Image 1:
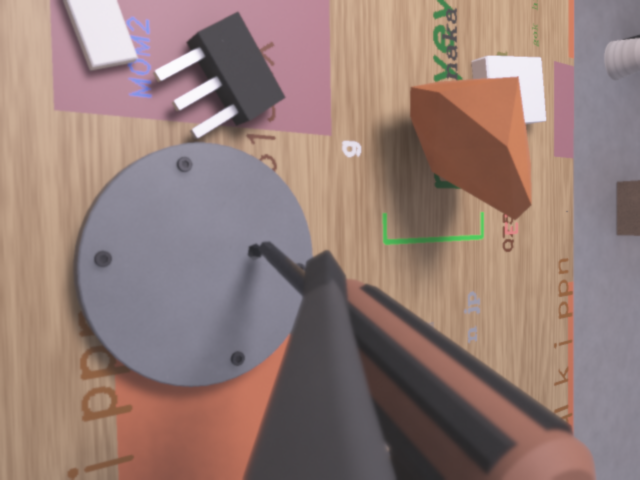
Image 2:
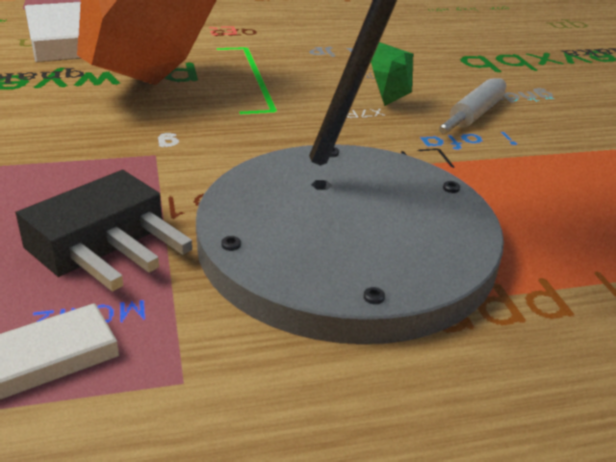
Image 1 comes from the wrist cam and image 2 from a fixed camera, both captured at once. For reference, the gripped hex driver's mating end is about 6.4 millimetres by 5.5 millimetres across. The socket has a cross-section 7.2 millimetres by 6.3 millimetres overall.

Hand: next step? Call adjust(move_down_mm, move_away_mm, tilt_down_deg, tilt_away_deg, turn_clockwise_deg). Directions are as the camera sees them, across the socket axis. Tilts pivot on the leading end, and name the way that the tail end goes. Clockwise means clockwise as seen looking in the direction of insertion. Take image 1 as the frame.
adjust(1.9, 0.2, -15, 8, -15)
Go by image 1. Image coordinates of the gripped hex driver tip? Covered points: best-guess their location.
(265, 248)
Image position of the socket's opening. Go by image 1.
(255, 251)
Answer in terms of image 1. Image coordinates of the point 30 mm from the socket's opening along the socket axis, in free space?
(292, 255)
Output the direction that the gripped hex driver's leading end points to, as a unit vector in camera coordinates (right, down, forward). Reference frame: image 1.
[-0.41, -0.27, 0.87]
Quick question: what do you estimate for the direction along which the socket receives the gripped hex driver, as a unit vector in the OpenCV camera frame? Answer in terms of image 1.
[-0.56, -0.02, 0.83]
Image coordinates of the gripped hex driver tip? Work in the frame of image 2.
(317, 160)
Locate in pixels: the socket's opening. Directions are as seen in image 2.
(321, 185)
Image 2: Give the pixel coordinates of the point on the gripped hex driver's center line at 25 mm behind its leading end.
(344, 95)
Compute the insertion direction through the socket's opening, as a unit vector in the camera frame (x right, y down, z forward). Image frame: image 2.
[-0.05, 0.82, 0.57]
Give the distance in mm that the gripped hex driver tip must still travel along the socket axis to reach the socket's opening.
9.4 mm
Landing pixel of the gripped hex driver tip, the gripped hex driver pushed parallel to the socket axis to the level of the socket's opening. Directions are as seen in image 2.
(315, 185)
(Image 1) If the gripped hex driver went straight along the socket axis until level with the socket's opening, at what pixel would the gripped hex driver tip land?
(255, 247)
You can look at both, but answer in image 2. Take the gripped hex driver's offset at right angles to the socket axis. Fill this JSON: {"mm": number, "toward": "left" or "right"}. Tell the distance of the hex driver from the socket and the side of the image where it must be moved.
{"mm": 1.9, "toward": "right"}
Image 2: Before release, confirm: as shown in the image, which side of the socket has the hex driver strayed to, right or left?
Left
